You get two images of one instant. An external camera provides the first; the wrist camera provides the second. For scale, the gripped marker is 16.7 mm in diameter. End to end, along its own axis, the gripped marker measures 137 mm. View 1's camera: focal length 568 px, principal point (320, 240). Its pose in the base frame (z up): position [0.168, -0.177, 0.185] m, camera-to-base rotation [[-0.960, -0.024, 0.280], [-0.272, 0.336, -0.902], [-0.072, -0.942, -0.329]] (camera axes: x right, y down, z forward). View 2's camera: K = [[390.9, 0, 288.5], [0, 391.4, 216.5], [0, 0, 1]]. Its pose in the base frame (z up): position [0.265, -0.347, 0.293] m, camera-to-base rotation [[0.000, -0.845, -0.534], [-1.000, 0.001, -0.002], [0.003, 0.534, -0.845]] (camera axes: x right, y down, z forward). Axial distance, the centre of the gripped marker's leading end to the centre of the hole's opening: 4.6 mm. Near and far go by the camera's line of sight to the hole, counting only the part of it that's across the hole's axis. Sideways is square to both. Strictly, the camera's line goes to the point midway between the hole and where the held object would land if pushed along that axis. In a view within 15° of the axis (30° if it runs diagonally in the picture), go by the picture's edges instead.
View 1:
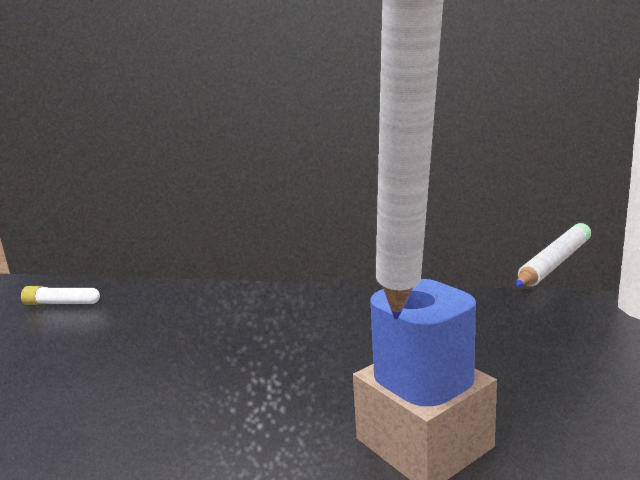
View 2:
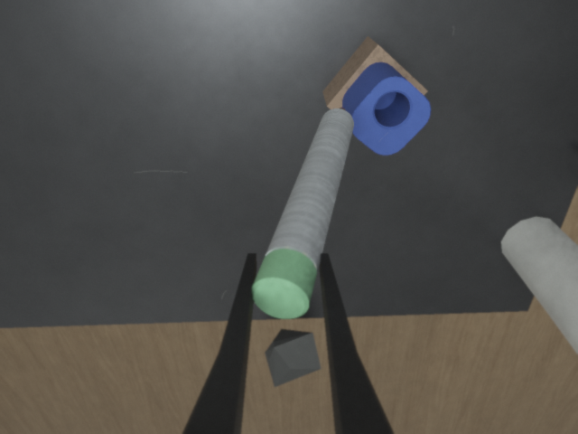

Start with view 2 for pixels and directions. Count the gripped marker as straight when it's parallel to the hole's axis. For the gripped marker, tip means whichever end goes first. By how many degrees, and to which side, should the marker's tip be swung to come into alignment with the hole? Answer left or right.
15 degrees, left
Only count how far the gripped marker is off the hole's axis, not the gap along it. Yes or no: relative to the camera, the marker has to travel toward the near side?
No
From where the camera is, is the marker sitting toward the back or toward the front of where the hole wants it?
front
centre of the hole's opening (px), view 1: (412, 297)
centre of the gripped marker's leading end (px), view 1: (396, 317)
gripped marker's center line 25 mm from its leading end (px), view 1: (398, 266)
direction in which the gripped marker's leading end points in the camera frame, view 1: [0.04, 0.83, 0.56]
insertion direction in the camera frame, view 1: [0.07, 0.94, 0.33]
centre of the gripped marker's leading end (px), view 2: (342, 108)
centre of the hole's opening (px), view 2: (392, 110)
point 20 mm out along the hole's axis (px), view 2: (401, 122)
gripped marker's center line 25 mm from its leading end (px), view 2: (336, 128)
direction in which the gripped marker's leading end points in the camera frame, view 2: [0.23, -0.60, 0.76]
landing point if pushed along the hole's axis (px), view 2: (341, 105)
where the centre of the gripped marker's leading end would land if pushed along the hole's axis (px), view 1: (396, 328)
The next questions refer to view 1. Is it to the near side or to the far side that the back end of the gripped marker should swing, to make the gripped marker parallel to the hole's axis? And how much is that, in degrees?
14° to the far side
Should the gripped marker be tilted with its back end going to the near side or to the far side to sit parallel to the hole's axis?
far side
